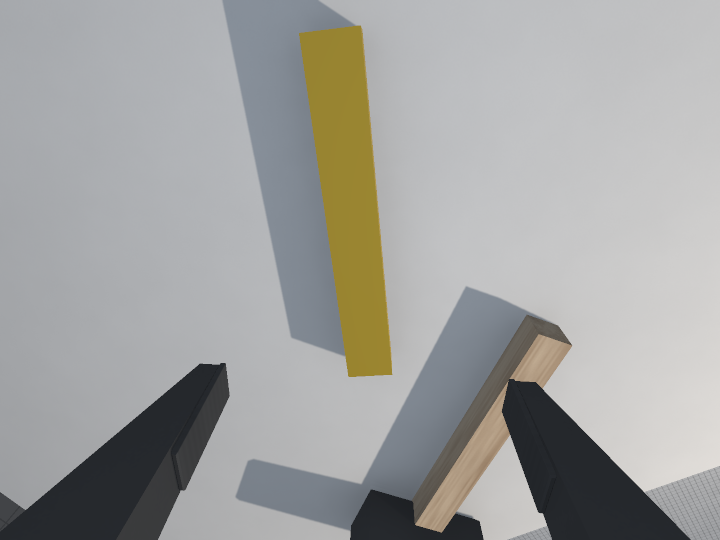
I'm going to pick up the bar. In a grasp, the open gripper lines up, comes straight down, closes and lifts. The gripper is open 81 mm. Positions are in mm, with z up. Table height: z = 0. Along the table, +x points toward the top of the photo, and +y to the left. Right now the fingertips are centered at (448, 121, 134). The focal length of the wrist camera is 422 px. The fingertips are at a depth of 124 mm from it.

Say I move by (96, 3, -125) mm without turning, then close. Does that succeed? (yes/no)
yes

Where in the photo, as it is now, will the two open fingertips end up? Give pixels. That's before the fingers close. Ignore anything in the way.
(281, 41) and (455, 47)

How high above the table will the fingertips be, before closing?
9 mm

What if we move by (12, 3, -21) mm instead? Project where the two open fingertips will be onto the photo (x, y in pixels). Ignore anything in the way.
(234, 309) and (482, 321)

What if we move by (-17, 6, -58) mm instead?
(262, 324) and (448, 334)

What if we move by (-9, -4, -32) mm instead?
(271, 343) and (490, 354)

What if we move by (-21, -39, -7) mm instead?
(362, 419) and (614, 434)
